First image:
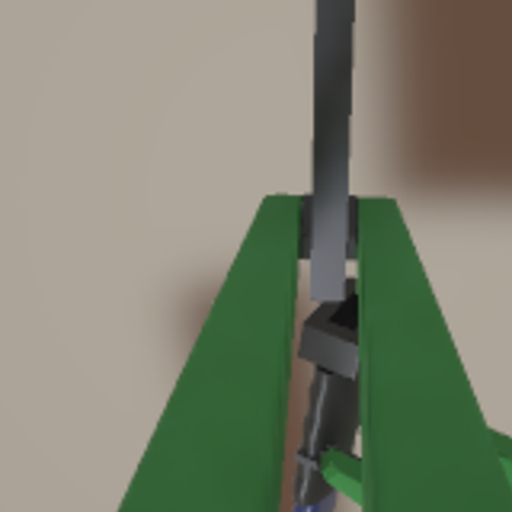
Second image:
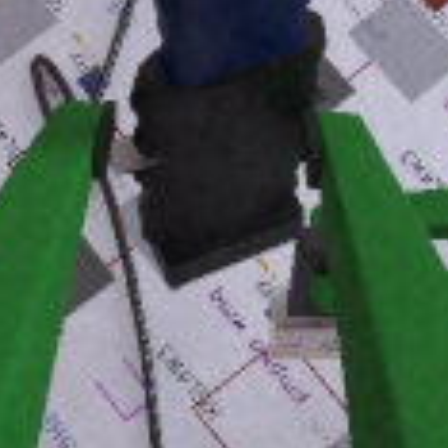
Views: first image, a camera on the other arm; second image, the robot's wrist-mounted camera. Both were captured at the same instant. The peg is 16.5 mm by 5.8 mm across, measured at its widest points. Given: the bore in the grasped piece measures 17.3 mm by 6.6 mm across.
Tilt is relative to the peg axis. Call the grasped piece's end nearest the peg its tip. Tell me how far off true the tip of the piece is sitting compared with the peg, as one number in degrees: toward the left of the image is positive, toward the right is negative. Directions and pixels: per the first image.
-7°

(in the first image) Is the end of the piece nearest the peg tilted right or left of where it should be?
right

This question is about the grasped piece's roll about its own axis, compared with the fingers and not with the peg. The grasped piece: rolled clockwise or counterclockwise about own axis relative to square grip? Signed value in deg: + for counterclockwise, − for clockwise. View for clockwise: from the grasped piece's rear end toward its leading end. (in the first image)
26

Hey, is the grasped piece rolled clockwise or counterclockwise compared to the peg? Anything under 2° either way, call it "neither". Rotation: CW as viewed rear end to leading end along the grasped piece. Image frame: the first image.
Counterclockwise

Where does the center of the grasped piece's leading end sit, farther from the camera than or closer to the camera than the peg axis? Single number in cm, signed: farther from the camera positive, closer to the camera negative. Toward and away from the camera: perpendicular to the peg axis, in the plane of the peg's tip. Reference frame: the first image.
2.4

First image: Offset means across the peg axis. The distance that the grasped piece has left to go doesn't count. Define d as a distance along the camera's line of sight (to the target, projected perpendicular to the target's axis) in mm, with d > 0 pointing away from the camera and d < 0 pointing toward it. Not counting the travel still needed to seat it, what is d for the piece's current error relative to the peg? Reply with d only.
24

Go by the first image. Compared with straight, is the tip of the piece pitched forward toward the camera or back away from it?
The tip is pitched back away from the camera.

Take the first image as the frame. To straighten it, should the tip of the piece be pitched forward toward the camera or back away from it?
The tip should be pitched forward toward the camera.
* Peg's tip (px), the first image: (327,279)
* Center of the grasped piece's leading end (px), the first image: (355,308)
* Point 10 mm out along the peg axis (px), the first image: (326,322)
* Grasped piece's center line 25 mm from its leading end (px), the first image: (338,394)
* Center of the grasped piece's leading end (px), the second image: (219,229)
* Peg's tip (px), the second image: (339,236)
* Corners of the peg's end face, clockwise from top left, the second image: (304,229), (372,227), (373,243), (304,245)
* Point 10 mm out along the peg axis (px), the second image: (343,219)
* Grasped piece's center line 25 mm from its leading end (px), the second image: (224,157)
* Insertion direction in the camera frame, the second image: [0.04, 0.44, 0.90]
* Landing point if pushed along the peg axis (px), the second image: (222,268)
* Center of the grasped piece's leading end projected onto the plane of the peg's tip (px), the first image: (360,216)

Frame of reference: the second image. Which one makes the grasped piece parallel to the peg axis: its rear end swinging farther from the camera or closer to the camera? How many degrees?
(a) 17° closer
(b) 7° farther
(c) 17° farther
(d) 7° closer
d

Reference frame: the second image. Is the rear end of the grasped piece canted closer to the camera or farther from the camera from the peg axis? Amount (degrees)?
7° farther

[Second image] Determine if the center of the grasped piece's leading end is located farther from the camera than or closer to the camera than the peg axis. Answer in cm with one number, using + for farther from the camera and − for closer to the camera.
-1.0

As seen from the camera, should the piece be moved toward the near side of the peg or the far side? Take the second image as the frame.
far
